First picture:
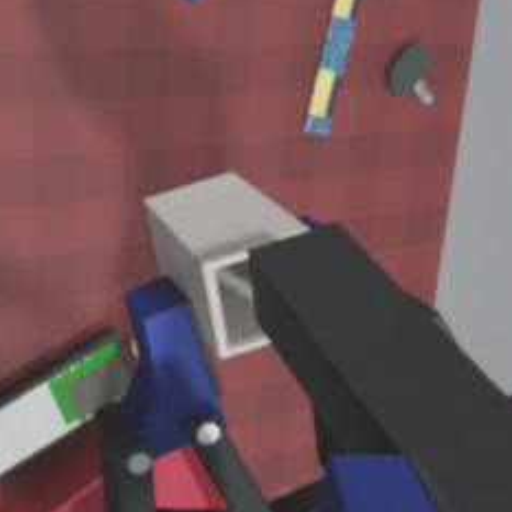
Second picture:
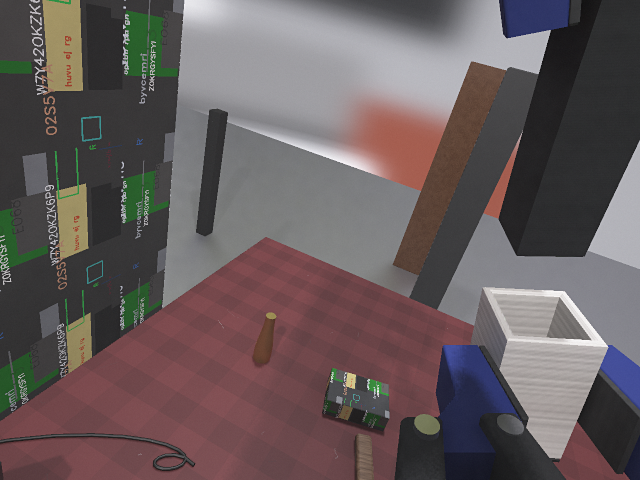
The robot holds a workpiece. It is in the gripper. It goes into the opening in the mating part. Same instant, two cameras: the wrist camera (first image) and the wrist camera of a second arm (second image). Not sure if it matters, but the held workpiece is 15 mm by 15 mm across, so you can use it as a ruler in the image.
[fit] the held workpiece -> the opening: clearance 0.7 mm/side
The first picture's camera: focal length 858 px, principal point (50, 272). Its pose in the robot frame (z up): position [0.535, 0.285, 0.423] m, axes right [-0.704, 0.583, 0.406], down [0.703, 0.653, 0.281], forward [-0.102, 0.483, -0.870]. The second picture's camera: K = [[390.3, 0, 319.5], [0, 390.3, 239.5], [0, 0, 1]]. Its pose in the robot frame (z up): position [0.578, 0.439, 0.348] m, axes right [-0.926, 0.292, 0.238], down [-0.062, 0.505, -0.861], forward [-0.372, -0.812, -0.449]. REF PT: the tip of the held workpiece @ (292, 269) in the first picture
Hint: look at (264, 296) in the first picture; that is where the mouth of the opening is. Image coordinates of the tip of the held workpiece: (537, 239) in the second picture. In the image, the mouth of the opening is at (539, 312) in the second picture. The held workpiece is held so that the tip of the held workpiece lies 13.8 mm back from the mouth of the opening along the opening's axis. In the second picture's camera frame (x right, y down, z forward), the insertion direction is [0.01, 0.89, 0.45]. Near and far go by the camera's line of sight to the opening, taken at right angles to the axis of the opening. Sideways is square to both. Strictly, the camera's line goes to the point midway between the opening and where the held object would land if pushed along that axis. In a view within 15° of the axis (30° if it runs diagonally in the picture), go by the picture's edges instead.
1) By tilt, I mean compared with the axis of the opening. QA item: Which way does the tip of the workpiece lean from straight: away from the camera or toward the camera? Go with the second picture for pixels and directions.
The tip leans 9.8° away from the camera.

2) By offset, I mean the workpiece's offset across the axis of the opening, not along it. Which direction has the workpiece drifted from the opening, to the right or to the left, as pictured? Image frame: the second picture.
It has drifted to the left.

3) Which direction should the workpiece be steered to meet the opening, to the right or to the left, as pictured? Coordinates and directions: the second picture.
It should be steered to the right.

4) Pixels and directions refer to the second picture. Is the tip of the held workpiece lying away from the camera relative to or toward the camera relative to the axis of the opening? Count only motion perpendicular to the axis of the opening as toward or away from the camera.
away

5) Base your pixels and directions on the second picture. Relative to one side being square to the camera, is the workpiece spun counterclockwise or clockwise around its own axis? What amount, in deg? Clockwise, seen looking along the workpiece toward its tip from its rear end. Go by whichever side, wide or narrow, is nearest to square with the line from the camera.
counterclockwise, 28.8°

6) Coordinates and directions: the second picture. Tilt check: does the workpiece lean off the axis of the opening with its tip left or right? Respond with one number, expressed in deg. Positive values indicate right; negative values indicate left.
-3.7
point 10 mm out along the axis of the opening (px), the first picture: (288, 319)
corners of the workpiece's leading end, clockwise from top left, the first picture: (250, 249), (328, 224), (331, 288), (258, 312)
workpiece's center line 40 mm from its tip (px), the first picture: (431, 440)
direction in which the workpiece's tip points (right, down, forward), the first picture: [-0.21, -0.54, 0.82]
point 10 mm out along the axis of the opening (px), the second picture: (550, 277)
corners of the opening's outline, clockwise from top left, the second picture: (493, 291), (560, 294), (593, 338), (514, 333)
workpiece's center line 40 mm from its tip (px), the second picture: (600, 67)
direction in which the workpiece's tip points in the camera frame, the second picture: [0.05, 0.79, 0.61]
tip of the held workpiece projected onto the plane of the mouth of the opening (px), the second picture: (524, 286)
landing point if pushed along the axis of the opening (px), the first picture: (258, 240)

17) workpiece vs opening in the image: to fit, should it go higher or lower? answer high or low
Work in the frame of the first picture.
low

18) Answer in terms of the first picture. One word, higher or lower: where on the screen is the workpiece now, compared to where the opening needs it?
higher
